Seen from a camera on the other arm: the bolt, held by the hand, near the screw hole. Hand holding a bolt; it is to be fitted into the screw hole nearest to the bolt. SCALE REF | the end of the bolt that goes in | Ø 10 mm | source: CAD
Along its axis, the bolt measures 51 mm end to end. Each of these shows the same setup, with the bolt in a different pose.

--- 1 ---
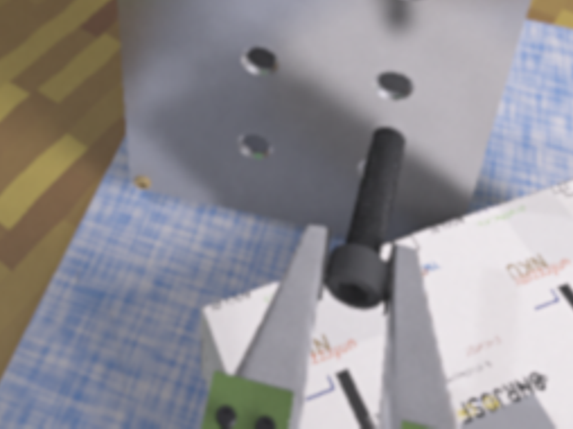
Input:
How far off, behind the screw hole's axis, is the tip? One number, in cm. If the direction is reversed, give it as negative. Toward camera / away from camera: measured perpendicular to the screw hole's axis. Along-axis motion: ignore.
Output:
-0.45
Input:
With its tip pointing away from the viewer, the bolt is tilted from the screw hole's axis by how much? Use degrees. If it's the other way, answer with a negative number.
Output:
0
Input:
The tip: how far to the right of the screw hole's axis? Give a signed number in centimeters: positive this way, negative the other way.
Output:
0.03
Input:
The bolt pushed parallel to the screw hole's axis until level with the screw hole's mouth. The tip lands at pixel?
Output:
[394, 76]
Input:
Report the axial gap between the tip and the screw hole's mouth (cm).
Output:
2.49 cm

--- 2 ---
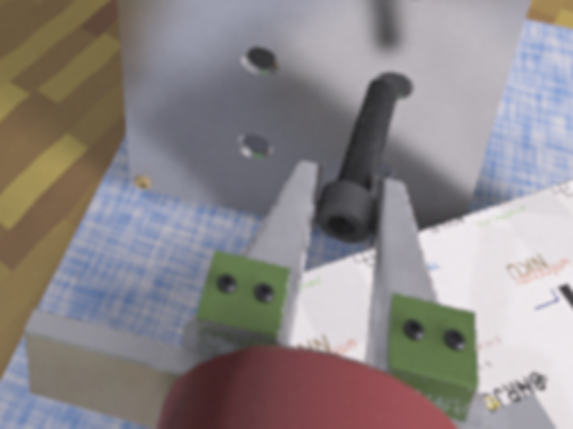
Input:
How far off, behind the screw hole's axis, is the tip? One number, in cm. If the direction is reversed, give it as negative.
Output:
-0.87
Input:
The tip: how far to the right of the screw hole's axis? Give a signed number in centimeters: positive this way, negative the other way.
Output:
-0.28
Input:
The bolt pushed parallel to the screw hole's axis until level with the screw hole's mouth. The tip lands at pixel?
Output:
[385, 65]
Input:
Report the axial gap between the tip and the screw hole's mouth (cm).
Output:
1.00 cm

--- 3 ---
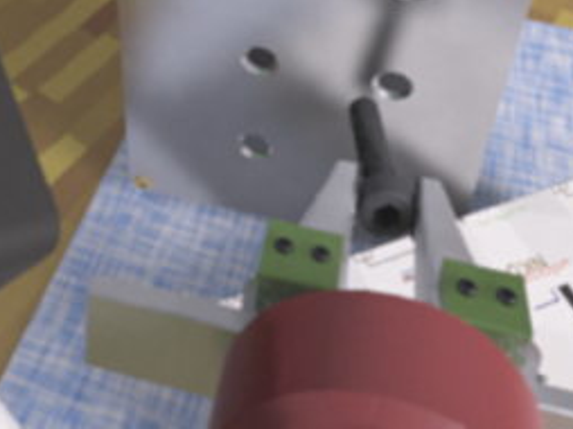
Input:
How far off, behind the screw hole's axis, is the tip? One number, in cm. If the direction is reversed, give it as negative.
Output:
0.72
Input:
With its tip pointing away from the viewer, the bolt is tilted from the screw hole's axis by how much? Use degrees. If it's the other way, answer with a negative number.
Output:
15
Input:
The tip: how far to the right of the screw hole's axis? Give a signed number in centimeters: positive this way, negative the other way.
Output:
-0.86
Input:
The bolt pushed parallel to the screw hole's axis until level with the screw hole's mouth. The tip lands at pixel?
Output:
[364, 97]
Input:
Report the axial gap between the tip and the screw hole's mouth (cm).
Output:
0.49 cm

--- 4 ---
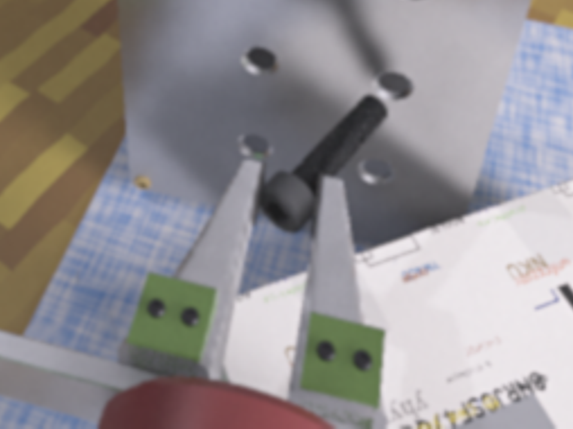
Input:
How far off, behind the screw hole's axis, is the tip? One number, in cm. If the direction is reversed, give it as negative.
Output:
0.20
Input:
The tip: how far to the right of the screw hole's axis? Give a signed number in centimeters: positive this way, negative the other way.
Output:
-0.47
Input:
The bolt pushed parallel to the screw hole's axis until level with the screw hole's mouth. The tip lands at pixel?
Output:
[377, 88]
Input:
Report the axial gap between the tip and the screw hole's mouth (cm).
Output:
0.80 cm

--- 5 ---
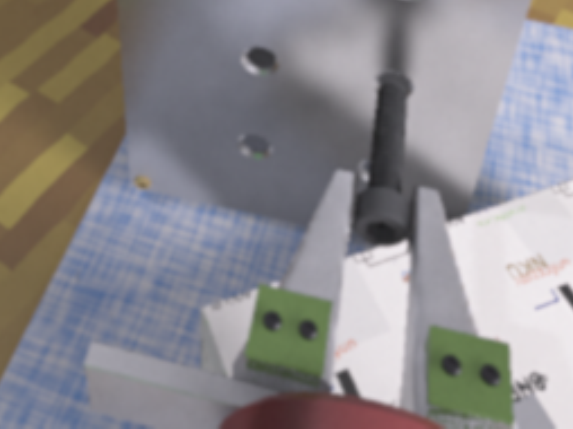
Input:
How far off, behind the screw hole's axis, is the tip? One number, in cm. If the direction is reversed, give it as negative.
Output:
0.00
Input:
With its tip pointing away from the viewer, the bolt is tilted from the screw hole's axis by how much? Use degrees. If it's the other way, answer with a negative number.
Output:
0
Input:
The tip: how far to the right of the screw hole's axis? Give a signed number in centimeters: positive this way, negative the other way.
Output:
0.00
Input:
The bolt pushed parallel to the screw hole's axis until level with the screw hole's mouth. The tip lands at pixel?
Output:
[393, 85]
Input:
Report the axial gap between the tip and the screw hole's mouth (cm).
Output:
0.28 cm

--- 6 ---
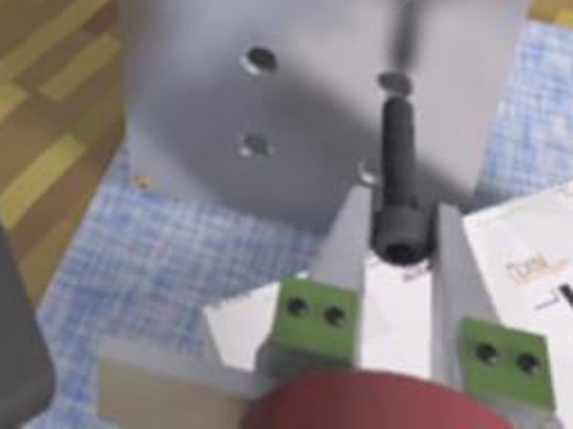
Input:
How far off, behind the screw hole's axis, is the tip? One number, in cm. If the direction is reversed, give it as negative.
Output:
-0.10
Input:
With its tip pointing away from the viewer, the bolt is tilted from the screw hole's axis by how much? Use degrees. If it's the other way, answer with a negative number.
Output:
1
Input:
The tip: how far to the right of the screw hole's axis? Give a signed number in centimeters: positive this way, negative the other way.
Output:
0.19
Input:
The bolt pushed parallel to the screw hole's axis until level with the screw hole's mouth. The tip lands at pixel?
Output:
[399, 84]
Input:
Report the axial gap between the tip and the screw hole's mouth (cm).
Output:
0.96 cm

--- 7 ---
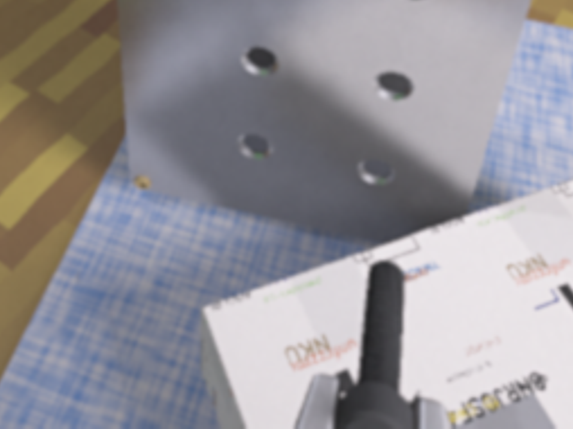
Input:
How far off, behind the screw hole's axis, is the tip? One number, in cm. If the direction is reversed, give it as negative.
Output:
0.45
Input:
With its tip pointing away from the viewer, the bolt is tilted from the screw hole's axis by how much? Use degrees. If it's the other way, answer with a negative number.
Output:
18
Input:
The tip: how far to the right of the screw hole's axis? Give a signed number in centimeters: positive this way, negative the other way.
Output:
0.24
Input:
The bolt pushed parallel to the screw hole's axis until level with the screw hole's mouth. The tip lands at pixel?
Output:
[399, 96]
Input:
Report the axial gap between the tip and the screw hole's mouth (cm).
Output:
6.33 cm

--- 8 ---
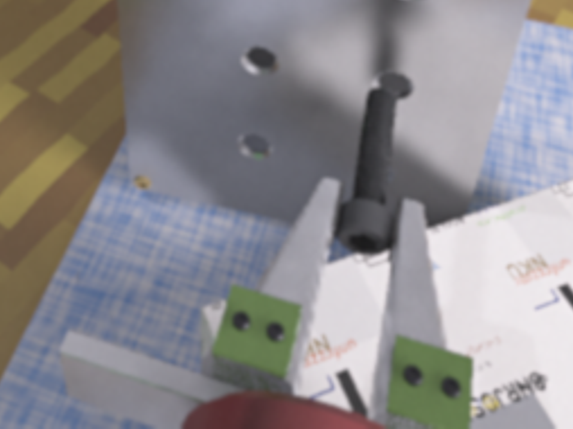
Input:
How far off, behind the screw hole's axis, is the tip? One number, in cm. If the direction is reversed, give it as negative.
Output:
0.17
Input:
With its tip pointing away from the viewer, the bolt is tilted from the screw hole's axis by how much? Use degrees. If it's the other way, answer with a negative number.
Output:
-4
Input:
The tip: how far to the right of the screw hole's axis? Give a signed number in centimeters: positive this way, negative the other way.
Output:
-0.31
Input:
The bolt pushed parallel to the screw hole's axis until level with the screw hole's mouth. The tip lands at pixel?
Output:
[382, 88]
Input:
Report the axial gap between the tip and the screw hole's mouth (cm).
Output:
0.35 cm
